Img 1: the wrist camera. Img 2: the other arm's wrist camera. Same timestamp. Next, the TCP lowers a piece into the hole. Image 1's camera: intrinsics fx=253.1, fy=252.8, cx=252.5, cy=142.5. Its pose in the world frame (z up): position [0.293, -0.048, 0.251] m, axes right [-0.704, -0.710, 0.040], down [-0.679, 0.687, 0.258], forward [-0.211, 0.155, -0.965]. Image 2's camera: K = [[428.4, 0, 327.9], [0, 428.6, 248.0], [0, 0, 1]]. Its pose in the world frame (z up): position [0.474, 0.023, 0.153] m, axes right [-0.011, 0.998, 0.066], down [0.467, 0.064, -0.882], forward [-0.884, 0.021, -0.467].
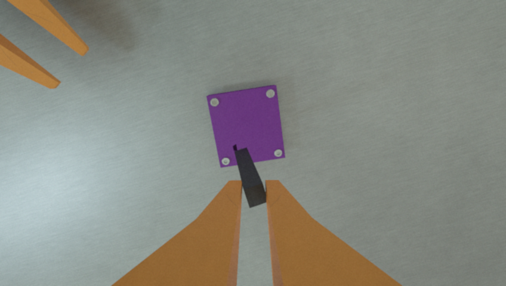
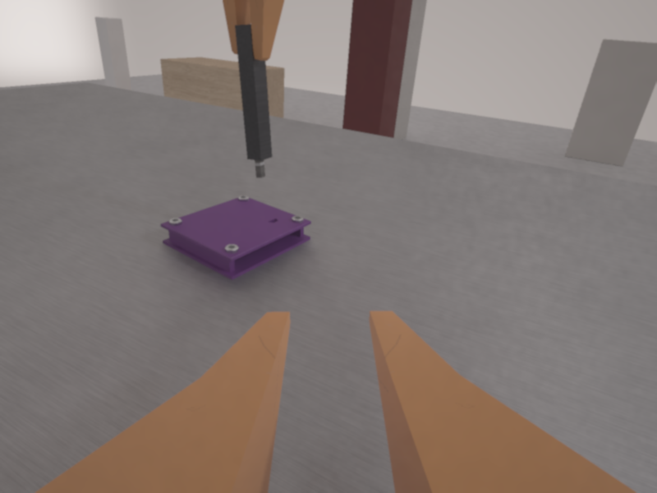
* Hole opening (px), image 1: x=235, y=148
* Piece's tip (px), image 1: x=241, y=151
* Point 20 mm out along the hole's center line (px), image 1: x=234, y=155
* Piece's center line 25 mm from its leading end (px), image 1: x=244, y=162
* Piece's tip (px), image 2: x=261, y=177
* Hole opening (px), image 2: x=273, y=220
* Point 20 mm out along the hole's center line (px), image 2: x=274, y=186
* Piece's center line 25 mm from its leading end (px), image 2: x=257, y=128
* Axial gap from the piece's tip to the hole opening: 25 mm
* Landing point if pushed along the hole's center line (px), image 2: x=261, y=219
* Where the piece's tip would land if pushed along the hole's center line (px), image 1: x=241, y=142

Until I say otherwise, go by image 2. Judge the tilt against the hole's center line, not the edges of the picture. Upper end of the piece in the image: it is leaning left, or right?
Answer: left

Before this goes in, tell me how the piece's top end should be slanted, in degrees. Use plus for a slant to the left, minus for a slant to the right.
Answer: -4°

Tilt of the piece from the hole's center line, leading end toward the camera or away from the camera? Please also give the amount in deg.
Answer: 4° toward

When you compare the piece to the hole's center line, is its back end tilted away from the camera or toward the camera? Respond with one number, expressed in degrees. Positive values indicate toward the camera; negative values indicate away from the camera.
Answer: -4

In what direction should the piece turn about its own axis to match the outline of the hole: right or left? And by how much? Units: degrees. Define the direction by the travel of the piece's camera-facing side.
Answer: Can't tell exactly from this view: somewhere between 30° left and 4° right. A closer look or another angle would help.

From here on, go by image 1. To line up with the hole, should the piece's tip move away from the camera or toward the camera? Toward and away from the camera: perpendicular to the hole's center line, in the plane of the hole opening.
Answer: Away

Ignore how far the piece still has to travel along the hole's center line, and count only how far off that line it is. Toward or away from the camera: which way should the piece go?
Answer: Away from the camera
